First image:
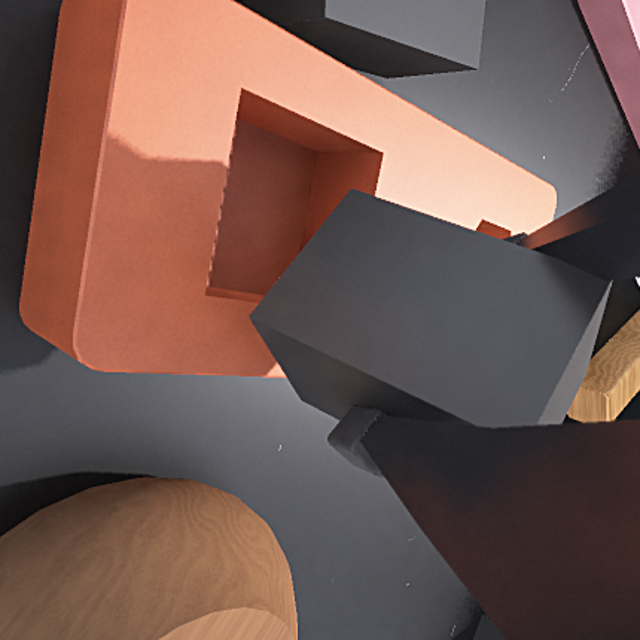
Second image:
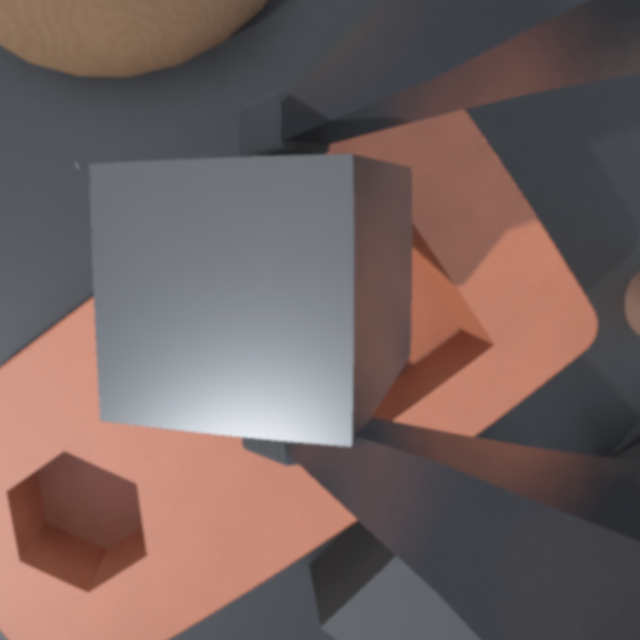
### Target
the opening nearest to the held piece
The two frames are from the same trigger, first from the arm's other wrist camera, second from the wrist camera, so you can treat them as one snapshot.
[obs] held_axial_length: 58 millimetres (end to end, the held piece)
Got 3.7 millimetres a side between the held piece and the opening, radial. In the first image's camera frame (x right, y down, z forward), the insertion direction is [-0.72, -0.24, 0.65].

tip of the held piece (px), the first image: [324, 301]
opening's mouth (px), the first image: [303, 217]
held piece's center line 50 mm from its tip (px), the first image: [524, 388]
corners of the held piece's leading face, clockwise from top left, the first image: [351, 188], [379, 290], [301, 400], [248, 316]
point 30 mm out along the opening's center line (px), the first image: [391, 228]
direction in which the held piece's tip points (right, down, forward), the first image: [-0.85, -0.39, 0.37]
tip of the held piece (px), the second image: [321, 260]
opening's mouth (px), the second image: [363, 324]
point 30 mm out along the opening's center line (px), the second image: [387, 344]
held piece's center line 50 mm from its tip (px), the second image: [235, 292]
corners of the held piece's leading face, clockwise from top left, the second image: [233, 170], [411, 167], [410, 354], [237, 345]
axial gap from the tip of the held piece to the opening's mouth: 13.6 mm
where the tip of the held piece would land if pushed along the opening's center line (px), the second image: [315, 257]
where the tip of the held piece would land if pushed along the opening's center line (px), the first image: [289, 291]

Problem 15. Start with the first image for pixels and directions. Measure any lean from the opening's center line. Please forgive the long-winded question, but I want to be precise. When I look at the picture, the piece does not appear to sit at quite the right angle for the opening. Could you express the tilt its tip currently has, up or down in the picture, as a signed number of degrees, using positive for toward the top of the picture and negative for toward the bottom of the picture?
+9°

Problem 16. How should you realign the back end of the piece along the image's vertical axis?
Tilt it up

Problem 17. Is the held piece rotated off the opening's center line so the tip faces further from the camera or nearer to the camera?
nearer

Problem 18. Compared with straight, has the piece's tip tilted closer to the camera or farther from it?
Closer to the camera.

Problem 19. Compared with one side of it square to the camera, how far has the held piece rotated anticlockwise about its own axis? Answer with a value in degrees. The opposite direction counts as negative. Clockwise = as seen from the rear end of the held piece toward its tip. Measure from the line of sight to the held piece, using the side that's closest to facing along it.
-26

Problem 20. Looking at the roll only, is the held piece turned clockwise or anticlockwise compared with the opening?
clockwise
